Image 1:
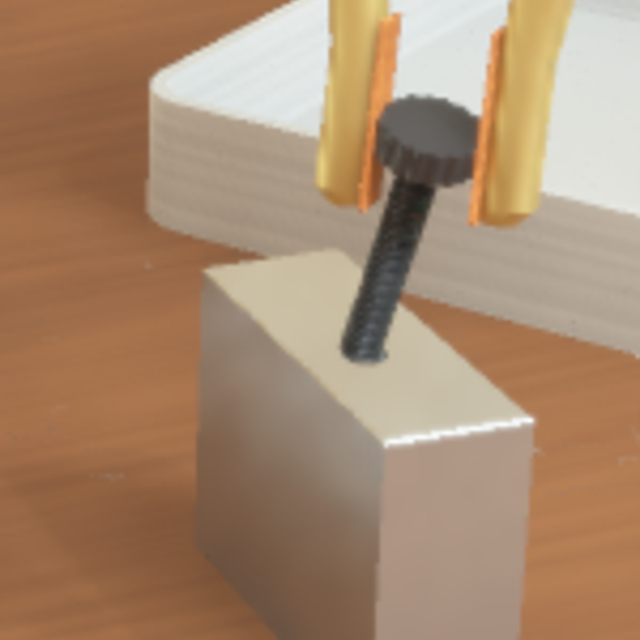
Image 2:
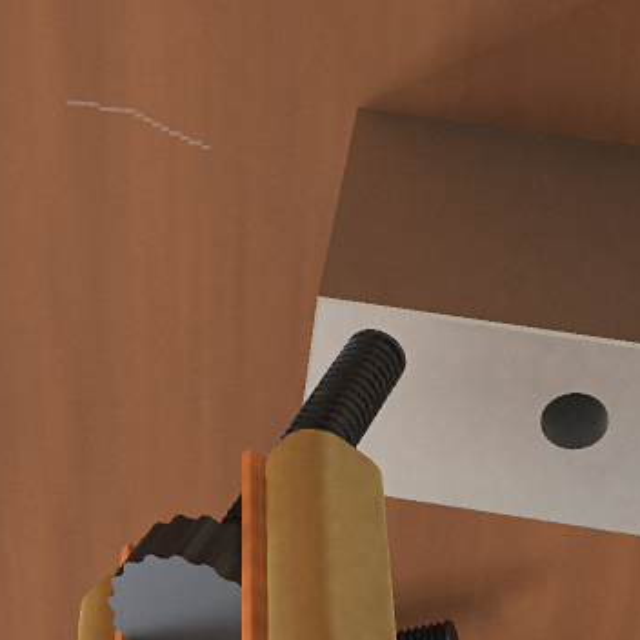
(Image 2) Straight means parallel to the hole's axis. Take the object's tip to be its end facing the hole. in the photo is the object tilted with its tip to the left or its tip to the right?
right
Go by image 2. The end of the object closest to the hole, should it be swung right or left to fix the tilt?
It should be swung left.
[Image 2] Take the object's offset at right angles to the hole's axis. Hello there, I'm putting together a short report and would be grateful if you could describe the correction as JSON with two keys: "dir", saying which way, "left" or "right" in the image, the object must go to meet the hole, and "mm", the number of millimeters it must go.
{"dir": "right", "mm": 15.7}
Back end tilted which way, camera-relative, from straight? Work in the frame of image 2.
Away from the camera.
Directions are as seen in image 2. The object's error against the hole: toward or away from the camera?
Toward
